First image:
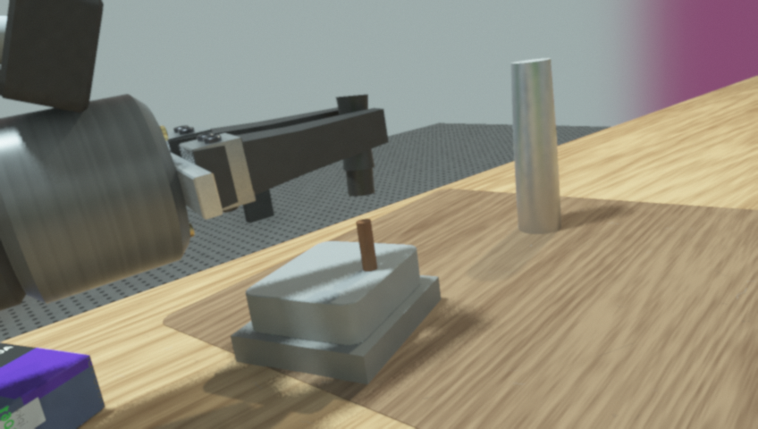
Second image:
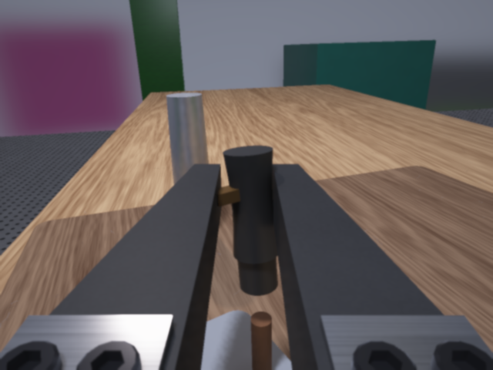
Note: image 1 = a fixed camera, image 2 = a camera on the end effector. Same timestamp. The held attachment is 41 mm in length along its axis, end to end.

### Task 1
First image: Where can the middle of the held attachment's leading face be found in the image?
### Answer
(361, 194)
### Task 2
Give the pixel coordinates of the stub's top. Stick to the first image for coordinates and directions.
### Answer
(363, 221)
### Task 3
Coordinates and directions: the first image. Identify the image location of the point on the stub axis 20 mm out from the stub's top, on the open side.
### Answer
(356, 175)
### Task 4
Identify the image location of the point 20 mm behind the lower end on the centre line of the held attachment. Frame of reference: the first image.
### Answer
(356, 146)
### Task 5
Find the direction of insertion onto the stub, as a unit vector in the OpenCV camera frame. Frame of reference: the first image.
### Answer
[0.13, 0.95, 0.28]
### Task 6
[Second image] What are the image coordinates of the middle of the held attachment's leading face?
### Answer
(259, 285)
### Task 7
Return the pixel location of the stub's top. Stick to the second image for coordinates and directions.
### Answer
(261, 318)
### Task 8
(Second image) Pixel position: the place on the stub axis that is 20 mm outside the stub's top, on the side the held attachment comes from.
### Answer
(260, 263)
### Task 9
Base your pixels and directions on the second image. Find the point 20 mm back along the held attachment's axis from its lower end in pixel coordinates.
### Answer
(253, 223)
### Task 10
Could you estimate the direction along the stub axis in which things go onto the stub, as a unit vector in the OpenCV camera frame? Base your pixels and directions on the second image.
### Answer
[0.03, 0.93, 0.36]
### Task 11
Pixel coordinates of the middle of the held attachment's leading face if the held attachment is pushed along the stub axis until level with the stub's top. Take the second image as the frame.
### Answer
(259, 316)
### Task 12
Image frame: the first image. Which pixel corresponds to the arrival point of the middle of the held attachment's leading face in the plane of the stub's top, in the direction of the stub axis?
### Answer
(365, 220)
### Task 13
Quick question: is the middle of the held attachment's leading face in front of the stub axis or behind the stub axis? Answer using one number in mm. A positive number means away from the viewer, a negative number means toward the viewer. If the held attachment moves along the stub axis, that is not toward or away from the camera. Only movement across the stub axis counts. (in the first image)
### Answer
1.0
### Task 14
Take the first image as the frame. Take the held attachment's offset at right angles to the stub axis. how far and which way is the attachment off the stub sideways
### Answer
0.8 mm right
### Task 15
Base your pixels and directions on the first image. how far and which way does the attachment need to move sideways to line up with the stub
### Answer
0.8 mm left
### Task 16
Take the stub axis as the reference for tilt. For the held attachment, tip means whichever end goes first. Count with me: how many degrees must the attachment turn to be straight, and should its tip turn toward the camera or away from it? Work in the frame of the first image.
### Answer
5 degrees, away from the camera.
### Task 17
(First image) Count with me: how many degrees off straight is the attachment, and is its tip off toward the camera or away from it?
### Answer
5 degrees, toward the camera.
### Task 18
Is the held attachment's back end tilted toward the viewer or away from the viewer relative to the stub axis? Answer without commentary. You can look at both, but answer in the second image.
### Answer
Away
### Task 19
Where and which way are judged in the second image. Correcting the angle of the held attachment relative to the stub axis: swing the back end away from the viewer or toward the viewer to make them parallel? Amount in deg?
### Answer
5 deg toward
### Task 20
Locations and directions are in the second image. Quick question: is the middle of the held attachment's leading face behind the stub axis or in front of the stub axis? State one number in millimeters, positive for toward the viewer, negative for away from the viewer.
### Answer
-1.2
